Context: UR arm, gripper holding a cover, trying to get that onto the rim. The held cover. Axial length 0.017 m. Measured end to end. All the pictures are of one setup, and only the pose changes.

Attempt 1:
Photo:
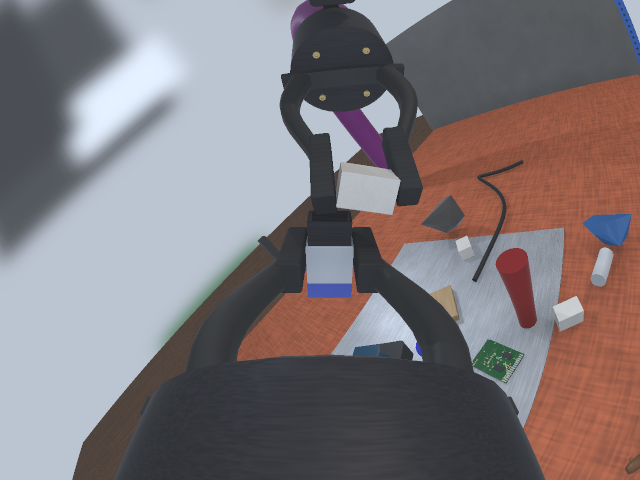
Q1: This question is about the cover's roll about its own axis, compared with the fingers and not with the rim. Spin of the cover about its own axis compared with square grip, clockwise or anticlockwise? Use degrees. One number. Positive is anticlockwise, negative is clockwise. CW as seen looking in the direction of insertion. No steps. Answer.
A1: 0

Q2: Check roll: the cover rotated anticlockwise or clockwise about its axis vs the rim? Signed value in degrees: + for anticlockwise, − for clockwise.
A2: 0

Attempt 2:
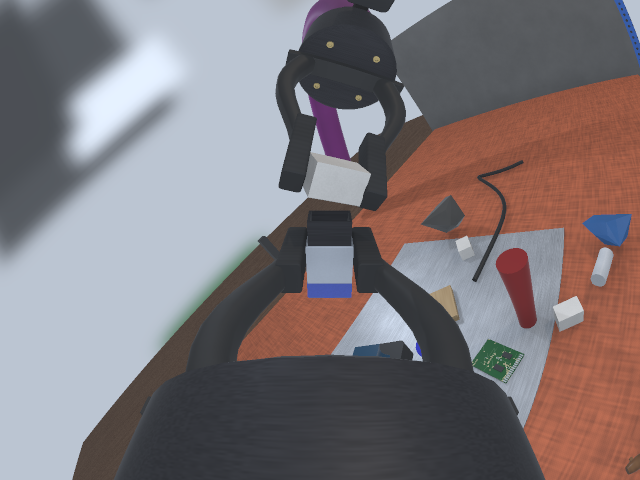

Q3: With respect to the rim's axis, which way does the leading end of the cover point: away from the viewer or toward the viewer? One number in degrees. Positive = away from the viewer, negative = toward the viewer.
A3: -1

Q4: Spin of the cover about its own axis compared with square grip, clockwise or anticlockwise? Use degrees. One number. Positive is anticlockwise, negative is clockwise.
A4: 10

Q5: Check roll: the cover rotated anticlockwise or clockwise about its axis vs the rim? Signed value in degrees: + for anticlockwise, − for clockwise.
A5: 15

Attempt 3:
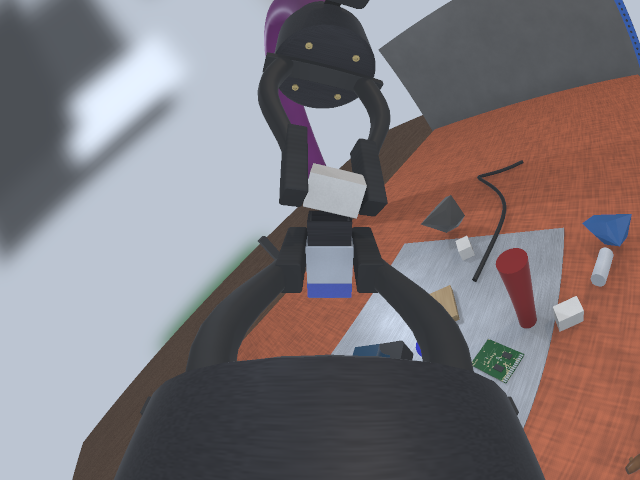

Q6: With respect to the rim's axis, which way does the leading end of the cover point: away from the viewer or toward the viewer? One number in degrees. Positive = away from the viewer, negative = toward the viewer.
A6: 0

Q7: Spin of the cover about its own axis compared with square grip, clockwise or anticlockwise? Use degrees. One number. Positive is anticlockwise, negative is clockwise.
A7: -15

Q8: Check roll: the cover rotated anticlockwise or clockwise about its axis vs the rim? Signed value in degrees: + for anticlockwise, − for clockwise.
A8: -1

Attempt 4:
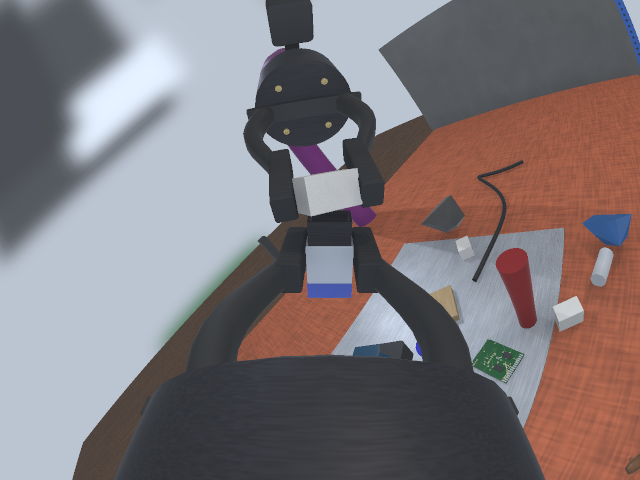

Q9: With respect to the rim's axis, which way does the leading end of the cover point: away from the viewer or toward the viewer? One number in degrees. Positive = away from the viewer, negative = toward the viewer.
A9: -13

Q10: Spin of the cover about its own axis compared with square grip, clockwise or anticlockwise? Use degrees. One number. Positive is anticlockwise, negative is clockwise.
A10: 20

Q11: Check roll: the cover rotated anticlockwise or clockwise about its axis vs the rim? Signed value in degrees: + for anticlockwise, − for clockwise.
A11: 26
